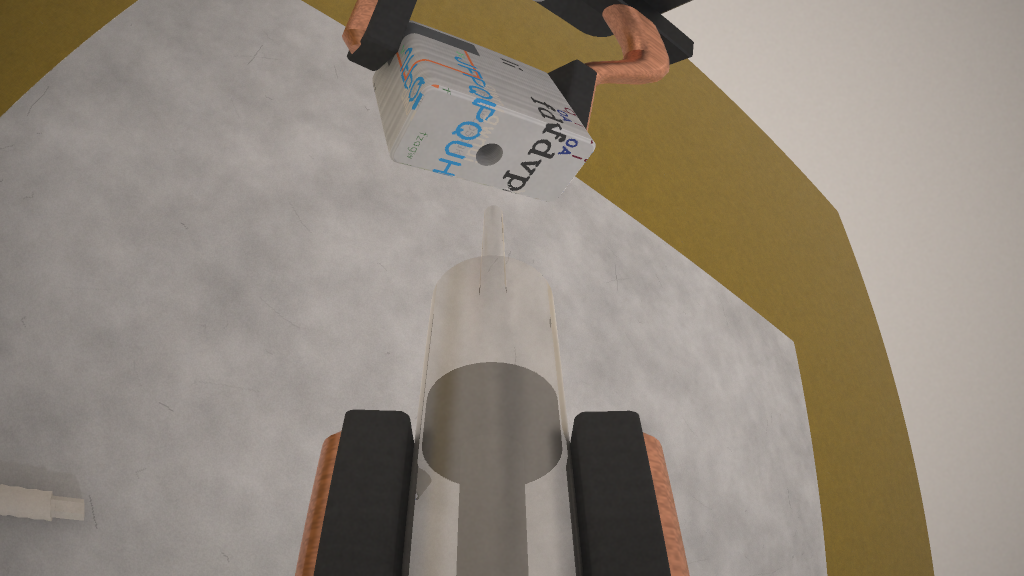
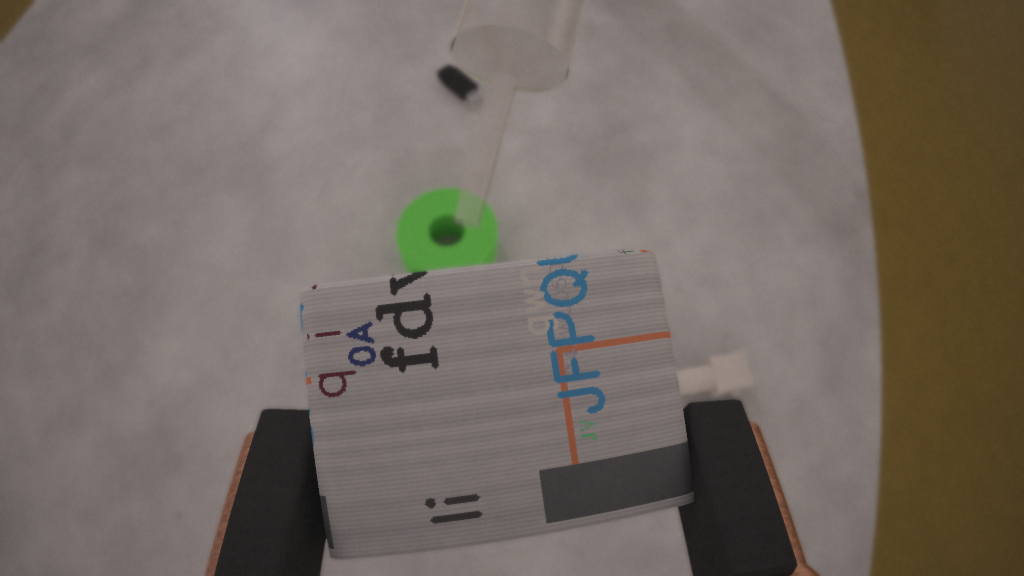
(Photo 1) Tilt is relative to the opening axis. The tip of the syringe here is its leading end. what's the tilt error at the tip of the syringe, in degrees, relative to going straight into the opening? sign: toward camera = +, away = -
-17°

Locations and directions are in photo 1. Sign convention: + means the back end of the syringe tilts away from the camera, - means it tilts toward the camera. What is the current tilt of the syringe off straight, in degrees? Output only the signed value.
-17

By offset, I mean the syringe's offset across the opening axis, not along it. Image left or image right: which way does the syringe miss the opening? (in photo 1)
Image left

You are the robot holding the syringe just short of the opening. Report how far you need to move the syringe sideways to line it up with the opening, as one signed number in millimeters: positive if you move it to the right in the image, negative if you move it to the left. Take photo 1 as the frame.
+3 mm

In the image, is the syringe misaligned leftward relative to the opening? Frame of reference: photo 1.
Yes

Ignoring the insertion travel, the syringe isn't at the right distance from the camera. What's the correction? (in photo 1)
Bring it closer to the camera.

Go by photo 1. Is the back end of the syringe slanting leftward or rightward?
It slants leftward.

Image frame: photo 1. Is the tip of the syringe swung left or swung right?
It's swung right.

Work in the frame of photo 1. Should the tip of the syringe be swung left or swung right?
It should be swung left.
